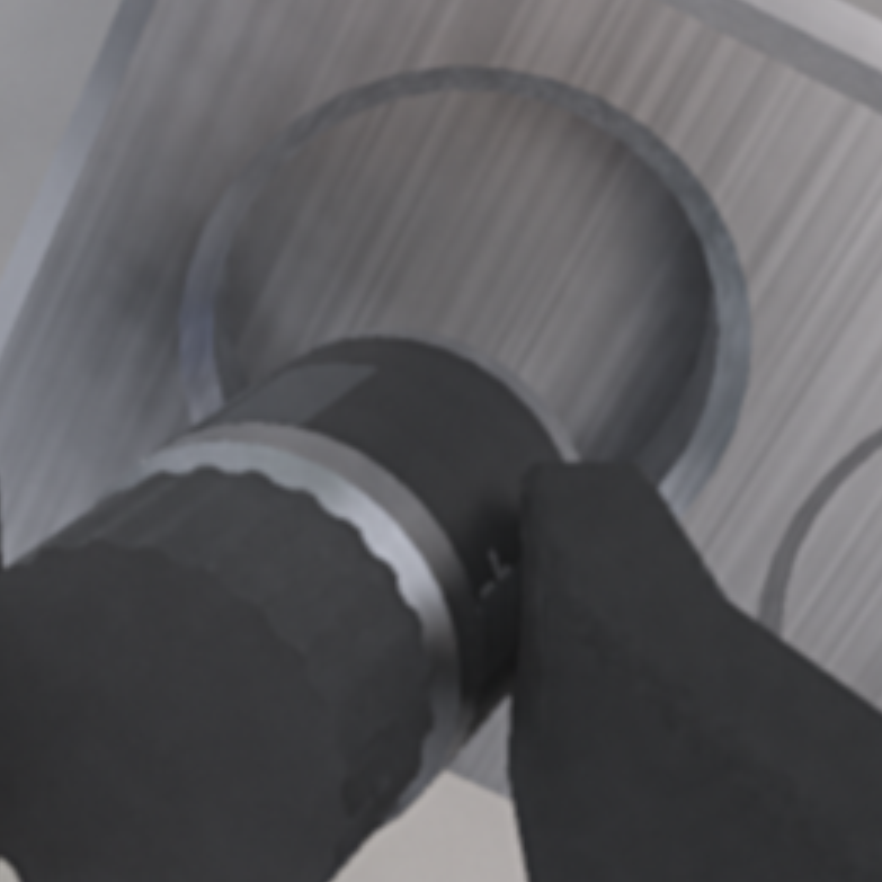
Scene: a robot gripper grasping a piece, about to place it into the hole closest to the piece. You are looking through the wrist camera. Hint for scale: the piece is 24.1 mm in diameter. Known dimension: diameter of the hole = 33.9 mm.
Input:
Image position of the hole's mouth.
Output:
[462, 353]

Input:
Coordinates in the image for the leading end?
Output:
[420, 505]

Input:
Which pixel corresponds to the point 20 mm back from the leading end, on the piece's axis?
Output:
[293, 617]

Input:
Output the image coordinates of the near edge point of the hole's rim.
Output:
[488, 99]

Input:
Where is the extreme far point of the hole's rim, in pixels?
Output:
[438, 583]

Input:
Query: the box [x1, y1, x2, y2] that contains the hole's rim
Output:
[209, 98, 718, 583]

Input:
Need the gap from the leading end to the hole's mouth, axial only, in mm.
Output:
12.1 mm

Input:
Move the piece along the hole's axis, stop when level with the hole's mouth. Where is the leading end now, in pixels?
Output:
[428, 435]

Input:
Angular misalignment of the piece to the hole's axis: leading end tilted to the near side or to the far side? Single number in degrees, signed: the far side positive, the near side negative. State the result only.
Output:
1.4

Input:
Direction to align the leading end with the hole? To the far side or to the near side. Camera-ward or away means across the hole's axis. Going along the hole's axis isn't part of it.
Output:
Near side

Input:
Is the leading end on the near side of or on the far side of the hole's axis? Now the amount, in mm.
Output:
Far side, 6.0 mm

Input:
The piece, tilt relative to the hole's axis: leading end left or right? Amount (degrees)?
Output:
Right, 18.6 degrees

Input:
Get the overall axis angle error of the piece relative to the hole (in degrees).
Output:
18.7 degrees
